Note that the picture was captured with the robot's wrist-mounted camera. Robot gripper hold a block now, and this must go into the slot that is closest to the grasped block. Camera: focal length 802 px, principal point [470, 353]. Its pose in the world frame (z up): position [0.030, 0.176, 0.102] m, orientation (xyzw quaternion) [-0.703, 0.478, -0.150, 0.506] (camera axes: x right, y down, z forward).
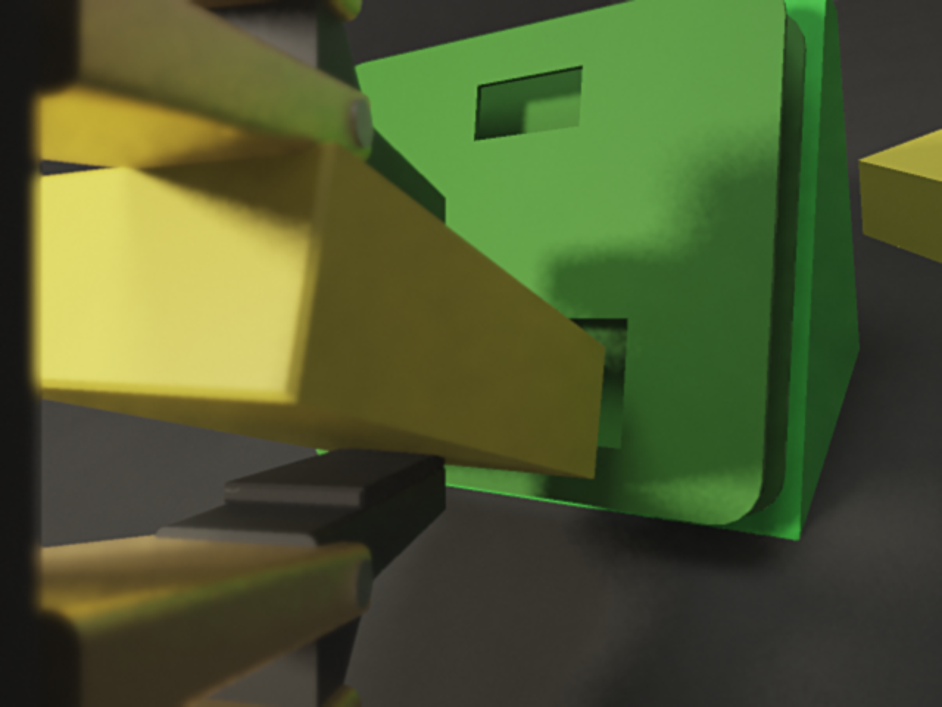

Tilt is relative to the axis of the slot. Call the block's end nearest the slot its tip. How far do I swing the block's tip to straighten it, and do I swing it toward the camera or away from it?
8°, toward the camera

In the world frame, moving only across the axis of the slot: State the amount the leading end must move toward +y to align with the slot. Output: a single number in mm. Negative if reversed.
0.8

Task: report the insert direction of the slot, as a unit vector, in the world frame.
[0.82, 0.00, -0.57]

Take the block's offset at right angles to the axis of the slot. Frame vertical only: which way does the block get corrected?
Toward the top

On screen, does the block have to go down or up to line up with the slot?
Up

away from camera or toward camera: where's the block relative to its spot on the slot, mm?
toward camera, 0.7 mm

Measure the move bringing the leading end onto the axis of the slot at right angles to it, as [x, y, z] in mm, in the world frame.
[3.1, 0.8, 4.5]

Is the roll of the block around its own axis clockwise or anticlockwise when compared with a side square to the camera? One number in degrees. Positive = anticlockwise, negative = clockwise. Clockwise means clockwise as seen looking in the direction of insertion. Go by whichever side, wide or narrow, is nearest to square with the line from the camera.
15

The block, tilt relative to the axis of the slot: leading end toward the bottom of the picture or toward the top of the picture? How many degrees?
9° down

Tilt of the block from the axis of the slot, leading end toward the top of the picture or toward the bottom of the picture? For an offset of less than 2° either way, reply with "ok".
Down

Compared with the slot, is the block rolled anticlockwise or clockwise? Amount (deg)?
2° anticlockwise

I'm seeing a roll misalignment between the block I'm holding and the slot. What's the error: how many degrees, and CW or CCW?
2° CCW
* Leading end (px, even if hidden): [475, 405]
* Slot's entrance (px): [509, 377]
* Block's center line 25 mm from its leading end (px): [403, 379]
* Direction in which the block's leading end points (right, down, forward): [0.44, 0.22, 0.87]
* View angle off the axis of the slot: 32°
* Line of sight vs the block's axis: 27°
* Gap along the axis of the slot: 11.9 mm
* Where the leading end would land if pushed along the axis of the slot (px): [511, 406]
